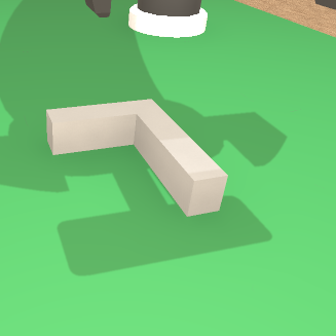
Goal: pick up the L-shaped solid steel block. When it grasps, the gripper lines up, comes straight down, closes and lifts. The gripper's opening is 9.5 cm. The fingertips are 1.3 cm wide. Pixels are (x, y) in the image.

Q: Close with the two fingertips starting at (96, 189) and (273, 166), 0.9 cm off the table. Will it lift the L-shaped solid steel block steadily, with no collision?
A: Yes.
